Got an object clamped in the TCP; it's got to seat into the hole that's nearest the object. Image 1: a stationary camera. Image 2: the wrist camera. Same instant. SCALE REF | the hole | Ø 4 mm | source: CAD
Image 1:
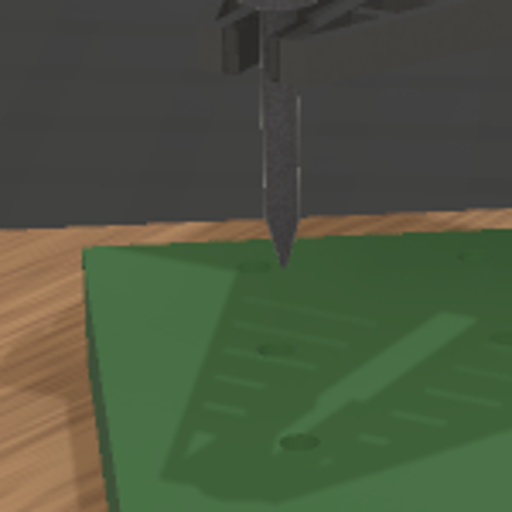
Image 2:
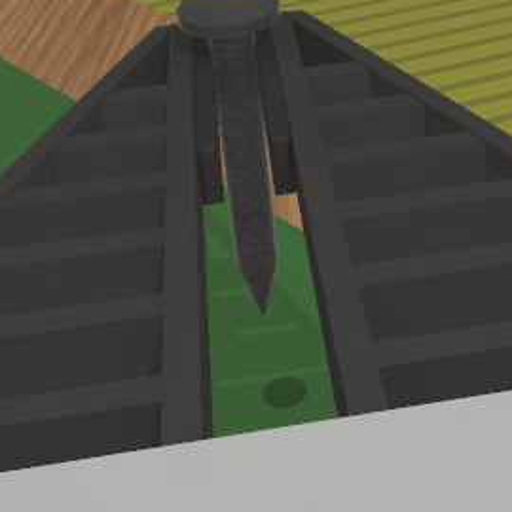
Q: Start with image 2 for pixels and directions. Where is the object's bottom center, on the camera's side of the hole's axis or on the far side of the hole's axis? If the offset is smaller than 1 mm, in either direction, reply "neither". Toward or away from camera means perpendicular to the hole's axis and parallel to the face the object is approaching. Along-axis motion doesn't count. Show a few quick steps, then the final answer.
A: Image 2: bottom at [262, 312], hole at [285, 392]
Image 1: bottom at [283, 267], hole at [276, 350]
Let g be the gap along the axis, d the offset away from image 2's camera, and s the offset to the right in image 2
s ≈ -1.2 mm
In image 2 it looks 6.8 mm out along the axis: 0.75 g + 0.66 d = 6.8
In image 1 it looks 8.3 mm out along the axis: 0.93 g - 0.32 d + 0.19 s = 8.3
Solving: g = 9.1 mm, d = -0.1 mm
=> neither

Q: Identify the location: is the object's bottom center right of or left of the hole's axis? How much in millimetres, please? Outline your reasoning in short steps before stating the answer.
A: Bottom at [262, 312], hole at [285, 392]
Gap along the axis ≈ 9.2 mm
Pushed straight in, it lands at [272, 394]
Its miss has a component of 12.8 px left
Scale that way ≈ 11.1 px/mm
Offset = 12.8 / 11.1 = 1.2 mm
=> left, 1.2 mm
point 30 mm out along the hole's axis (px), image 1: [268, 69]
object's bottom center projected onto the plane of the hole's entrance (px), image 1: [286, 351]

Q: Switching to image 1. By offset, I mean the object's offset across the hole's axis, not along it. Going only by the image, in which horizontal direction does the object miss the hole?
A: Rightward
